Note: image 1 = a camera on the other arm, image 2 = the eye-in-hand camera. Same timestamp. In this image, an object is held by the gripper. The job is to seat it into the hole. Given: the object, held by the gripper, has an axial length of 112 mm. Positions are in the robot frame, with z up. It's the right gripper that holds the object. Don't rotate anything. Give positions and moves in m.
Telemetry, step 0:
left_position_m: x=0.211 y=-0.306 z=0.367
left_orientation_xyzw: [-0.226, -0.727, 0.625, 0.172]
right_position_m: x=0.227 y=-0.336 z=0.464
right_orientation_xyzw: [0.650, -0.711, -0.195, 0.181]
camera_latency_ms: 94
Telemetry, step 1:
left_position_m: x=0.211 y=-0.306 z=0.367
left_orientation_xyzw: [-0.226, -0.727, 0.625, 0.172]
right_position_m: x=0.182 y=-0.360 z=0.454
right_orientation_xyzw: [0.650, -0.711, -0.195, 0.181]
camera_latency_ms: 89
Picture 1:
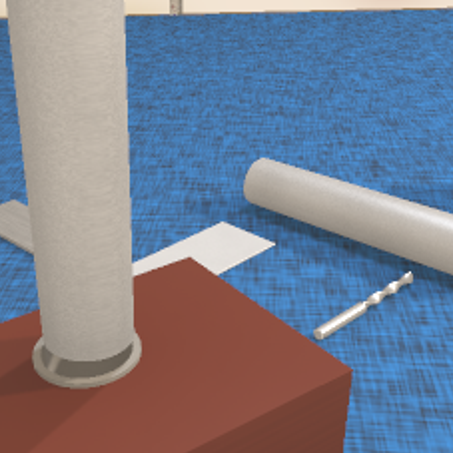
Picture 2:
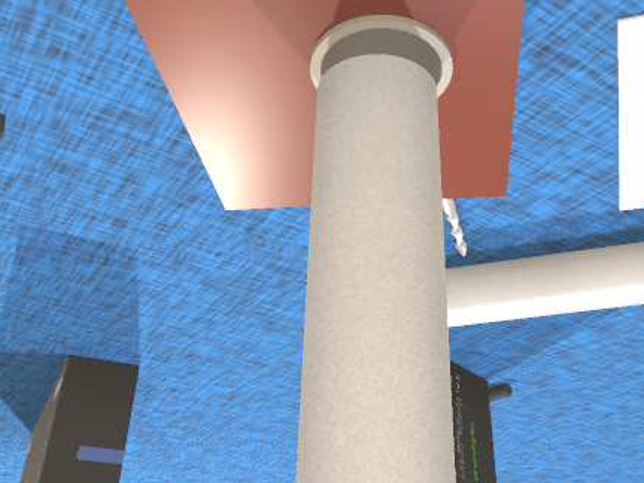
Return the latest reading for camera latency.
89 ms
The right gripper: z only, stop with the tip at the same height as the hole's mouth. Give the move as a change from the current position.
x=0.000 y=0.000 z=-0.005
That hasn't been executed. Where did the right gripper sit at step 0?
x=0.227 y=-0.336 z=0.464
